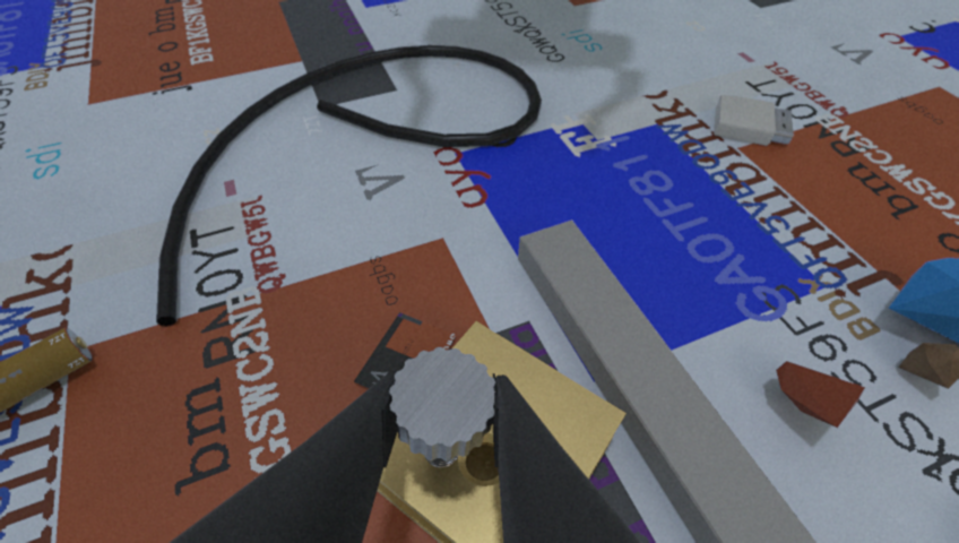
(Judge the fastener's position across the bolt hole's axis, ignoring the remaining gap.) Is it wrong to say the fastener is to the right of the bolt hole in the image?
Yes
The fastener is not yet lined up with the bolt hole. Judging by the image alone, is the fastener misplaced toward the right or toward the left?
Toward the left
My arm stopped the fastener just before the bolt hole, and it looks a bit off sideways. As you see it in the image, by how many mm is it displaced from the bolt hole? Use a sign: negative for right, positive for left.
+11.8 mm
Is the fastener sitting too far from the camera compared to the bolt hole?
Yes
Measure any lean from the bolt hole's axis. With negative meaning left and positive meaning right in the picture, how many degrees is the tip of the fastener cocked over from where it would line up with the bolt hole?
-4.0°
